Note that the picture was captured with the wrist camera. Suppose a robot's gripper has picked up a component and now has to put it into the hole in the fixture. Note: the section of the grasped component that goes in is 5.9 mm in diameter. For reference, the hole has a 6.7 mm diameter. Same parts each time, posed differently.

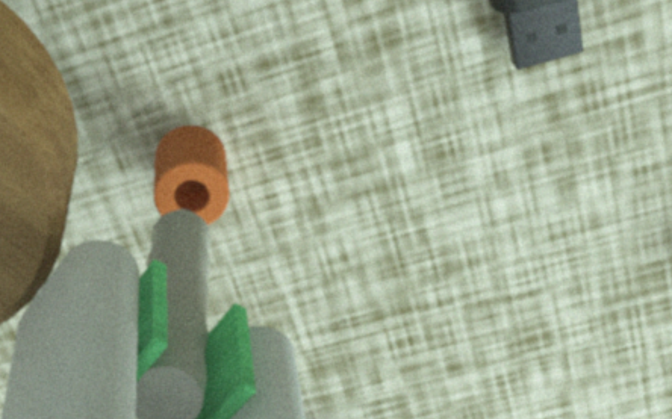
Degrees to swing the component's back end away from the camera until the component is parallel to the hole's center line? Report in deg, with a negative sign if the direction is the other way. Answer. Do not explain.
+7

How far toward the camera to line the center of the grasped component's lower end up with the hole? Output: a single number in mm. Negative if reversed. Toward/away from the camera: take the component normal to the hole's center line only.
+0.9

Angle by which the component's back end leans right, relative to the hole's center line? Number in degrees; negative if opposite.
-2
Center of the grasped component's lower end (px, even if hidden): [182, 221]

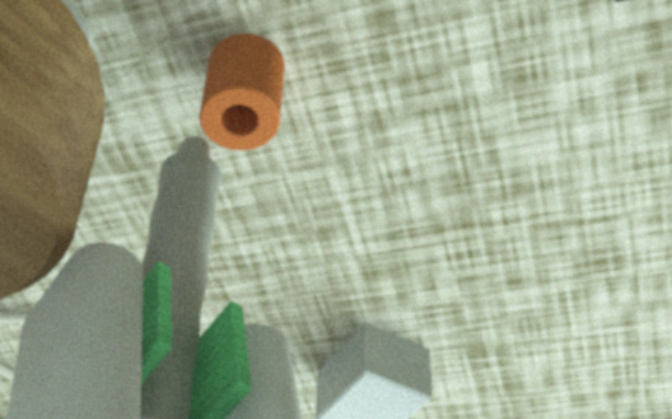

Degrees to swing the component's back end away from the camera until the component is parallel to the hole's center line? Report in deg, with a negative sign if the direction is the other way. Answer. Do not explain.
0

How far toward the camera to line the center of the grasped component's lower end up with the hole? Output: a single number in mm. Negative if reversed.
+0.7

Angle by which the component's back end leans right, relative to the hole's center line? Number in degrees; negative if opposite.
0
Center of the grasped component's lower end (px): [195, 146]

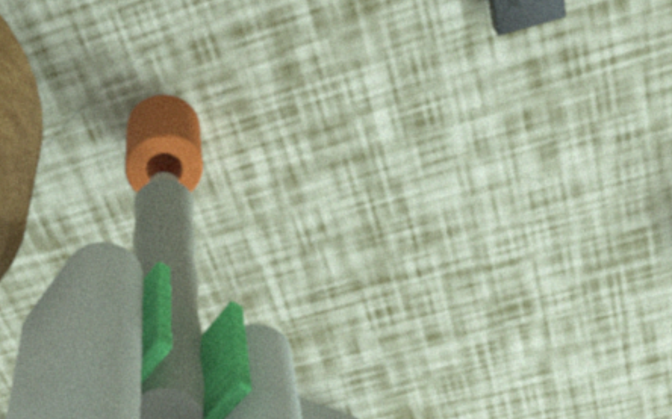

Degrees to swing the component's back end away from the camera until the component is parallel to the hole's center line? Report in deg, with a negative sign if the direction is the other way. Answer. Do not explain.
0

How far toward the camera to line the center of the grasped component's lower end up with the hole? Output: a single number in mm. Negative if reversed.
0.0

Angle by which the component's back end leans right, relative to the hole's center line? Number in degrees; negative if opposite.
0
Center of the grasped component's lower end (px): [163, 183]

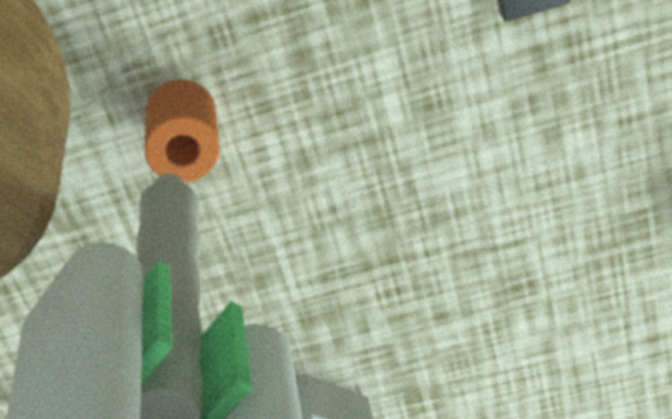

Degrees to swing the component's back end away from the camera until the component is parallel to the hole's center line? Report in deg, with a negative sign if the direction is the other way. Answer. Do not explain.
0

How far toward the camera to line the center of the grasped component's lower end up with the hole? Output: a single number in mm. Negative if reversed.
-0.7

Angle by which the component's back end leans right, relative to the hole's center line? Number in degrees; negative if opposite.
-1
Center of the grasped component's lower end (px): [169, 184]
